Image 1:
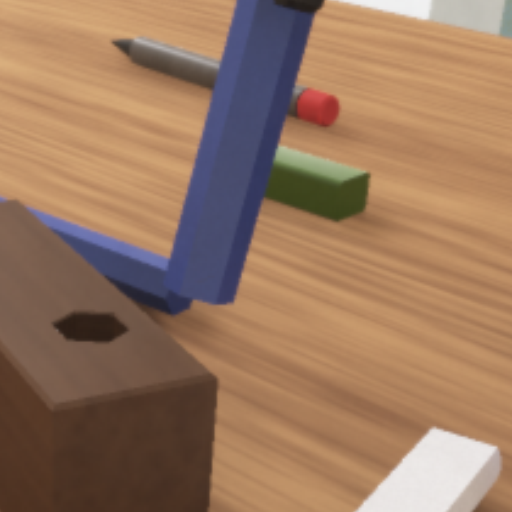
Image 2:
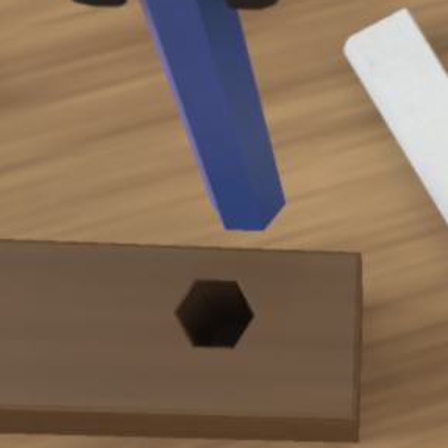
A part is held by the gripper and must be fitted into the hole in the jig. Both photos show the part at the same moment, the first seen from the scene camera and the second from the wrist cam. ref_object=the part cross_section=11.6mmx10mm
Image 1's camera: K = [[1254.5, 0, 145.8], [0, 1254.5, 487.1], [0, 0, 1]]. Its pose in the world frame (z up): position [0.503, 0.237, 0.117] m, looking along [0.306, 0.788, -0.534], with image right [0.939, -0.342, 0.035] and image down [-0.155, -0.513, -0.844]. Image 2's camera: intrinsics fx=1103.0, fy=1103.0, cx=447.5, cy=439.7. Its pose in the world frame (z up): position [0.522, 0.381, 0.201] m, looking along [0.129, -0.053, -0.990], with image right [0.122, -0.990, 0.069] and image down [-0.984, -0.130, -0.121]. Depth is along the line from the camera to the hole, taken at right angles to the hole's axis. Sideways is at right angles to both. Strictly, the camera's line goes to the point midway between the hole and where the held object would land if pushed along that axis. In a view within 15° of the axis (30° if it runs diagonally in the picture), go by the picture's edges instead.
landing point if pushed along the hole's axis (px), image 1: (196, 322)
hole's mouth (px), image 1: (91, 326)
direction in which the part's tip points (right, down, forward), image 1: [-0.25, 0.91, 0.34]
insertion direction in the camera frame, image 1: [-0.04, 0.84, 0.53]
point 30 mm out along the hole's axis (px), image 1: (93, 137)
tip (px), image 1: (198, 294)
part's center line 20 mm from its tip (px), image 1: (232, 168)
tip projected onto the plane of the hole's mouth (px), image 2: (251, 213)
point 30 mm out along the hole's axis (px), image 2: (182, 257)
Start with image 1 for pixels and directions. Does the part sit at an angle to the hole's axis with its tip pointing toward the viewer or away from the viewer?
toward
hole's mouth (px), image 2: (215, 313)
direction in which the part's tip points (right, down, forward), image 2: [0.01, 0.39, 0.92]
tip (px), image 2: (248, 202)
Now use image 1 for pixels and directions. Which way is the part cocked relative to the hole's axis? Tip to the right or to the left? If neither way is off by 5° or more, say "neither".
left
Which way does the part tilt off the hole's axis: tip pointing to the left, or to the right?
left
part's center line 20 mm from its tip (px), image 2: (222, 115)
